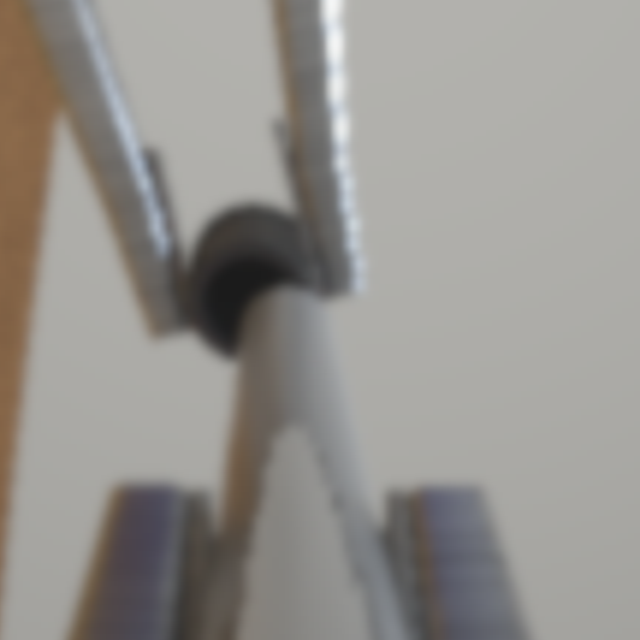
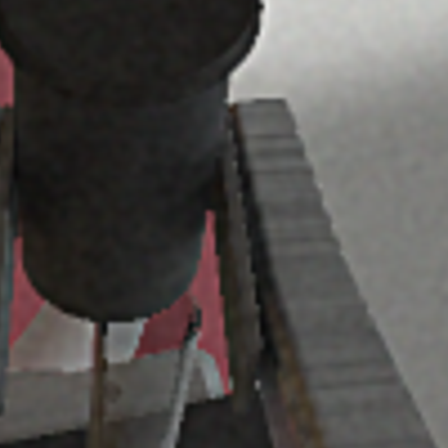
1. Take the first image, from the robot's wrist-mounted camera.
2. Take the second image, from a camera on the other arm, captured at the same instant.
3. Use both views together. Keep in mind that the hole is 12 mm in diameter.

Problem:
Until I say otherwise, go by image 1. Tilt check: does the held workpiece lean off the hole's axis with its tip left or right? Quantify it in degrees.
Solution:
0°
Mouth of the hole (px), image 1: [250, 303]
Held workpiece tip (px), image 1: [288, 333]
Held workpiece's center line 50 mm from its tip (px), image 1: [293, 451]
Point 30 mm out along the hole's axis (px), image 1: [244, 352]
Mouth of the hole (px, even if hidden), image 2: [110, 251]
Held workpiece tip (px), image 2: [148, 314]
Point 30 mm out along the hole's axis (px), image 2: [100, 390]
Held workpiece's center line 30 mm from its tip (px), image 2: [133, 427]
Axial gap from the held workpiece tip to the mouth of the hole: 15.3 mm
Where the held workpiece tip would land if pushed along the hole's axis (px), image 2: [158, 234]
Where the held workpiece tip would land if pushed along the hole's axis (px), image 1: [287, 310]
